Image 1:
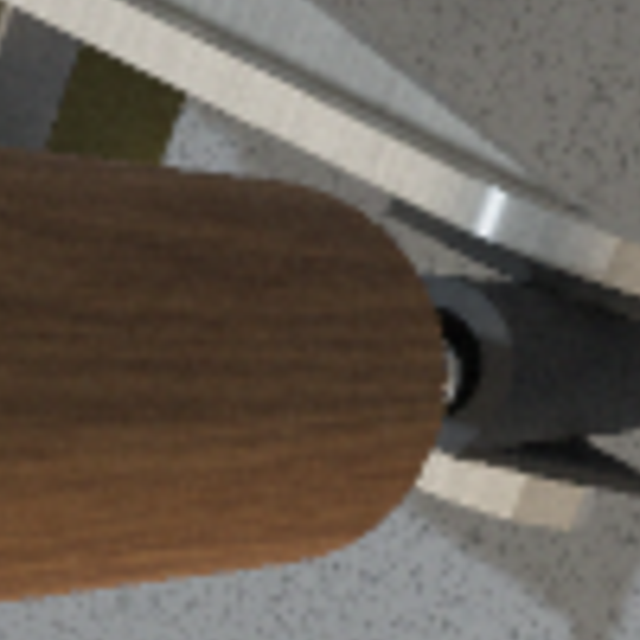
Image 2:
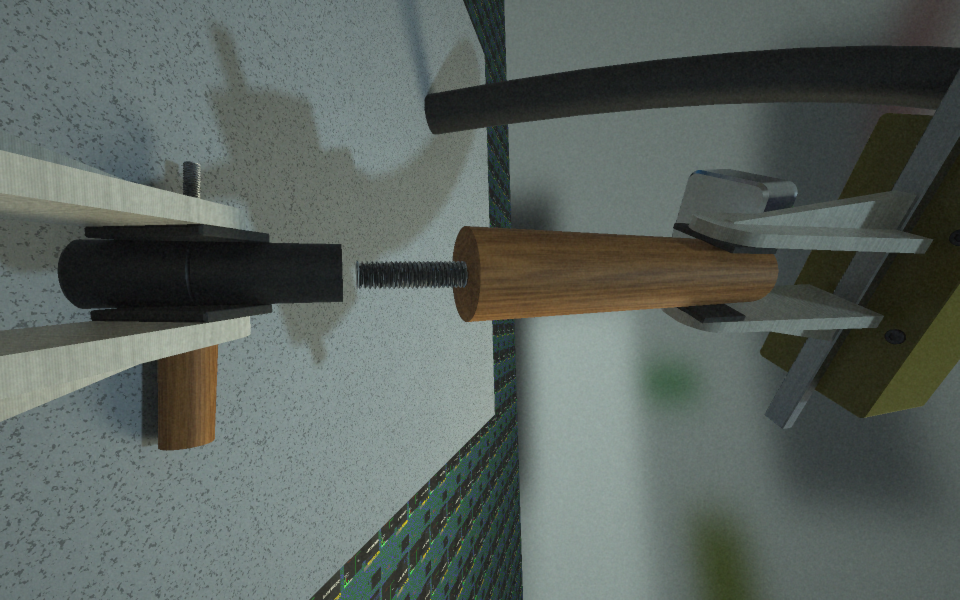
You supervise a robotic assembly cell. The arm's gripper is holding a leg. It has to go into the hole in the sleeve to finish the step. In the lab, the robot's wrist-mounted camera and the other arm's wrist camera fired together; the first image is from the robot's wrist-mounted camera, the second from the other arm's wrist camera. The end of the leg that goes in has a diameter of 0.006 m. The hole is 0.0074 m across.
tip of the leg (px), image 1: (415, 372)
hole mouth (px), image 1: (427, 362)
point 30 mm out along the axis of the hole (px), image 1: (221, 363)
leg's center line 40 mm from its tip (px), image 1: (109, 373)
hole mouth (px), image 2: (342, 273)
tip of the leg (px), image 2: (356, 275)
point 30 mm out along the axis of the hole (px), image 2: (484, 272)
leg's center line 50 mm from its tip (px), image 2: (571, 273)
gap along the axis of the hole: 2.7 mm
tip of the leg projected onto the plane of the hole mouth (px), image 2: (342, 275)
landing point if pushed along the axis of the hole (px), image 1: (431, 372)
